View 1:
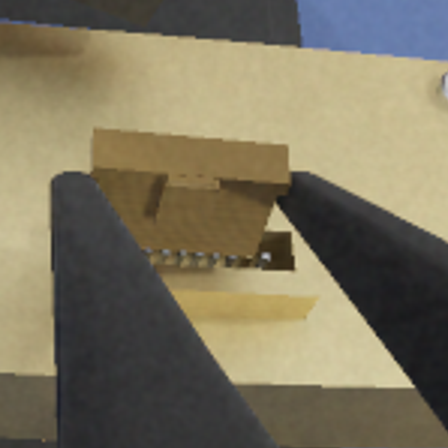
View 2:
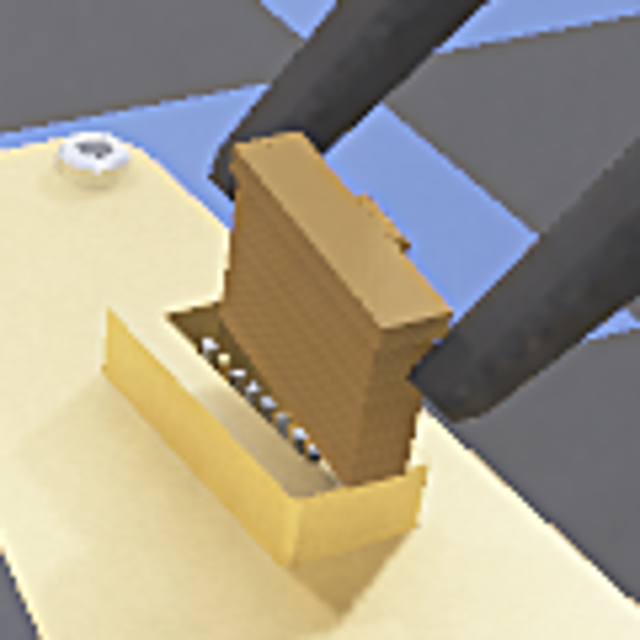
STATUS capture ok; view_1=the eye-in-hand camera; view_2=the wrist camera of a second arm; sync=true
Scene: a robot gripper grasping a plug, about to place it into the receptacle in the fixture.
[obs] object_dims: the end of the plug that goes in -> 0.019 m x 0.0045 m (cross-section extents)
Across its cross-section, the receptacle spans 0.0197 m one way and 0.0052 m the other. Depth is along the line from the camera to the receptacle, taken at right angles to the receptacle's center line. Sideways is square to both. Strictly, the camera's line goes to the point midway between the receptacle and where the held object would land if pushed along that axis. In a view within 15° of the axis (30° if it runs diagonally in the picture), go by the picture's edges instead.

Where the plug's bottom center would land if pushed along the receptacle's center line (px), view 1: [165, 244]
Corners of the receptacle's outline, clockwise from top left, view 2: [161, 315], [221, 299], [372, 445], [308, 464]
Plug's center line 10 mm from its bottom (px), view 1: [184, 183]
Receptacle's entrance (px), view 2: [262, 378]
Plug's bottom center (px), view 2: [308, 395]

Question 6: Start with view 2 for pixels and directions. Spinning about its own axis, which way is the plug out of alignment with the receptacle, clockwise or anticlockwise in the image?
It's out clockwise.

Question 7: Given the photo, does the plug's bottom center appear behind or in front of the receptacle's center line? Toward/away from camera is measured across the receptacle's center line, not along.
In front
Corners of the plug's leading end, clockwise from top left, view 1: [85, 210], [252, 225], [253, 258], [84, 244]

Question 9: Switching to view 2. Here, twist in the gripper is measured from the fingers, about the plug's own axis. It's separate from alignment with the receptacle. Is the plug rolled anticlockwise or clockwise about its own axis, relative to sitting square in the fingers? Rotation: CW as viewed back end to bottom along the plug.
Clockwise
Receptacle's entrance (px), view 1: [211, 247]
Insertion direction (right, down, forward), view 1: [-0.08, 0.53, 0.84]
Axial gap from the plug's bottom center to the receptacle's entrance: 2.1 mm

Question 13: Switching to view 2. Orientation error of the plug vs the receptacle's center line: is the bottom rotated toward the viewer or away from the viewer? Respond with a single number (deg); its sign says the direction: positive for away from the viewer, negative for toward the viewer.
6
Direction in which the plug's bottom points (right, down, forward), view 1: [0.00, 0.58, 0.82]
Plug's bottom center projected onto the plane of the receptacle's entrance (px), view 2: [305, 420]
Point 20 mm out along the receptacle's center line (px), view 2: [298, 133]
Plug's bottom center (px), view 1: [169, 234]
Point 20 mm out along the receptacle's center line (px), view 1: [263, 150]
